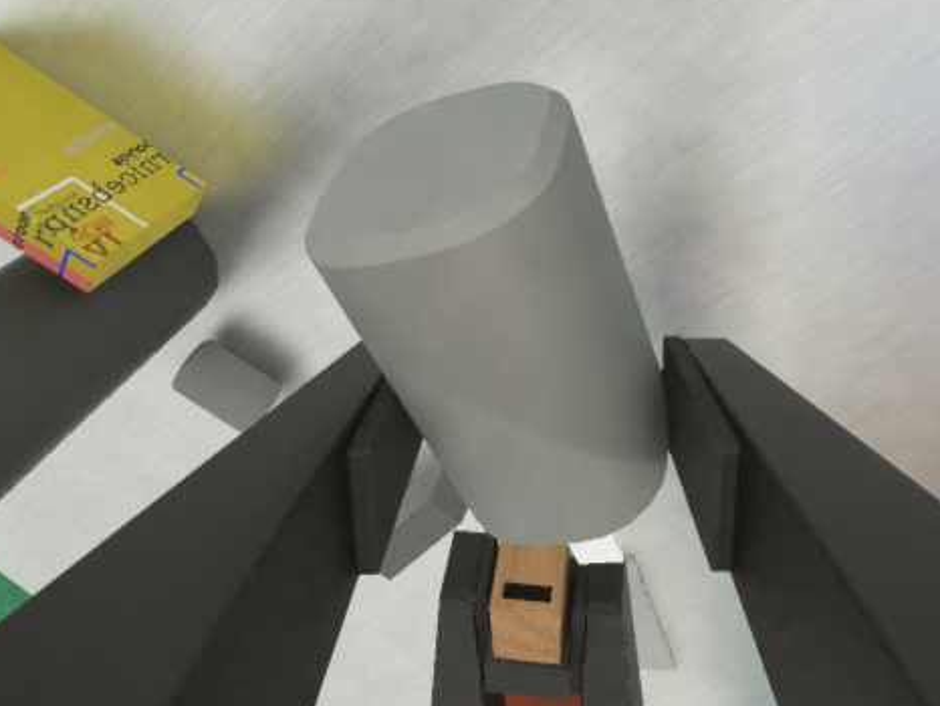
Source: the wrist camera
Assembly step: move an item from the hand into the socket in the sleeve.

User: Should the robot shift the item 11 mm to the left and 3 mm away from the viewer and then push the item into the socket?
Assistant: Not yet. Tilt the item's rear end 18.6° to the right and 2.1° toward the viewer, pivoting on its leading end. Then make that move, and slide it straight in.
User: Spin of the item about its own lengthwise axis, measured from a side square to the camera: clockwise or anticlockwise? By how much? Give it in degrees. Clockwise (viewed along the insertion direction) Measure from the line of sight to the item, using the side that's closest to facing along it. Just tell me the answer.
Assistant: Clockwise, 26.1°
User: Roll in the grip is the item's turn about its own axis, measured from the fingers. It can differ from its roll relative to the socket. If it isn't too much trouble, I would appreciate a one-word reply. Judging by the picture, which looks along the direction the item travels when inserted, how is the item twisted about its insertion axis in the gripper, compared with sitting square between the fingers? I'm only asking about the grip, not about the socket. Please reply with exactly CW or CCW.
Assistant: CW
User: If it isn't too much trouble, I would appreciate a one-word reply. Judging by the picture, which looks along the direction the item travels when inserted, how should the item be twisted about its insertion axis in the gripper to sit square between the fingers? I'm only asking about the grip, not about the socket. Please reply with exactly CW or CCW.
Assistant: CCW
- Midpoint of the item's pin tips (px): (606, 519)
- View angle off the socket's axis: 30.9°
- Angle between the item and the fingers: 68.7°
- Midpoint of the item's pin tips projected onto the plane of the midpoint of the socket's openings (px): (601, 576)
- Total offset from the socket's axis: 11 mm
